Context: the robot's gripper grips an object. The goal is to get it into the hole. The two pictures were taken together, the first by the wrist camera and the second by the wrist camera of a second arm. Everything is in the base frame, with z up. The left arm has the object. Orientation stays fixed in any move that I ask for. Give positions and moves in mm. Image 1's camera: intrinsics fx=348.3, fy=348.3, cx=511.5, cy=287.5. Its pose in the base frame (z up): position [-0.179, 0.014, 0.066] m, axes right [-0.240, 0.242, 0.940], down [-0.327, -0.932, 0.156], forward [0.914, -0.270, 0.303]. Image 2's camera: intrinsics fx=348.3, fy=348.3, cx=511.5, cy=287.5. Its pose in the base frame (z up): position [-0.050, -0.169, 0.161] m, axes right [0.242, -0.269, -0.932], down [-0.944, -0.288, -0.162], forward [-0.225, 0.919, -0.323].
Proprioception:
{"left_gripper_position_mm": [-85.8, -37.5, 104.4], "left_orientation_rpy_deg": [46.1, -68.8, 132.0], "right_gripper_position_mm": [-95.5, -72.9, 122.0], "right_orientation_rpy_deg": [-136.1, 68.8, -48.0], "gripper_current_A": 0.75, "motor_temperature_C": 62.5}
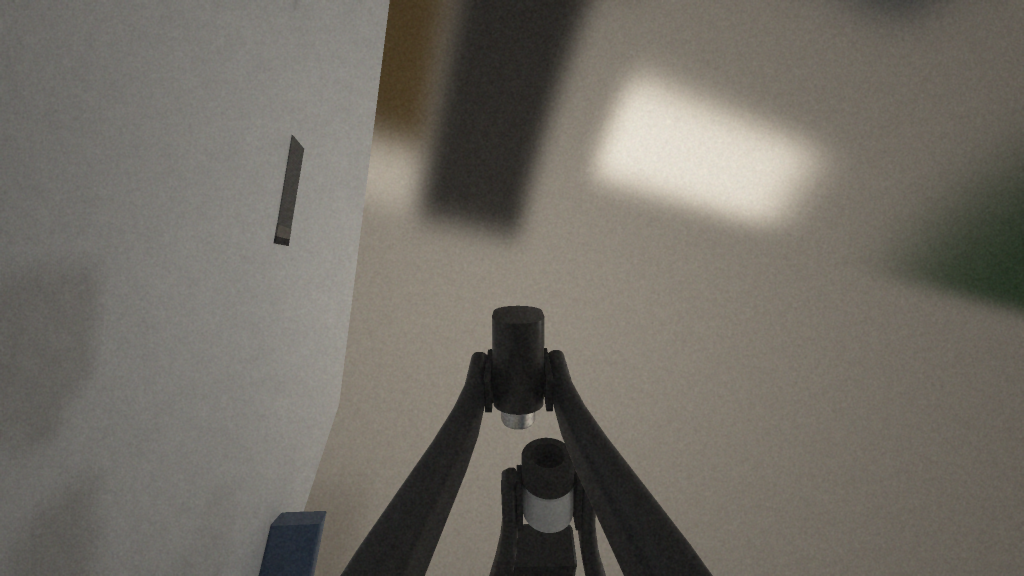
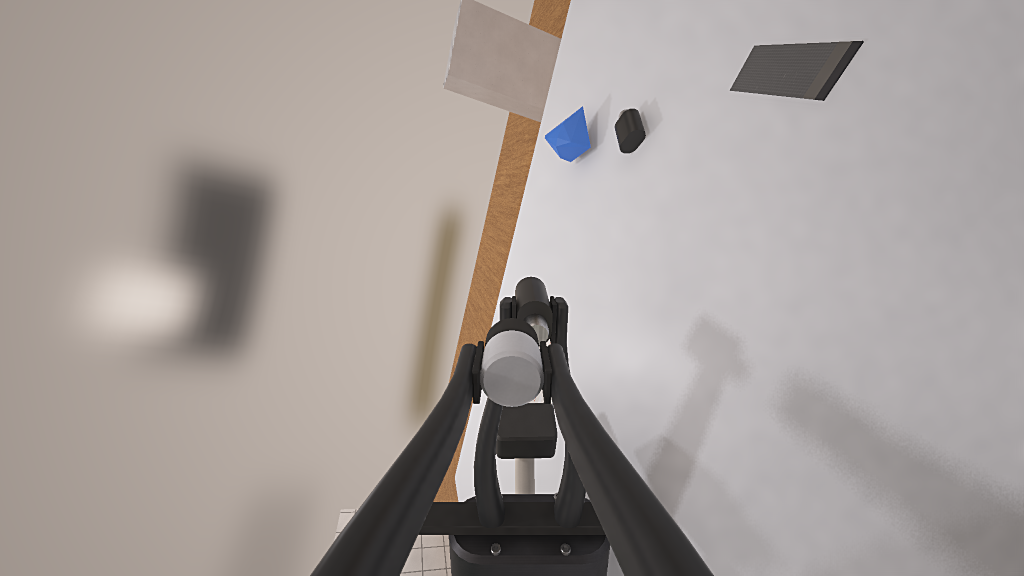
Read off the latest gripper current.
0.75 A
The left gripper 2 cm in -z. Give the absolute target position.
[-85.8, -37.5, 84.4]
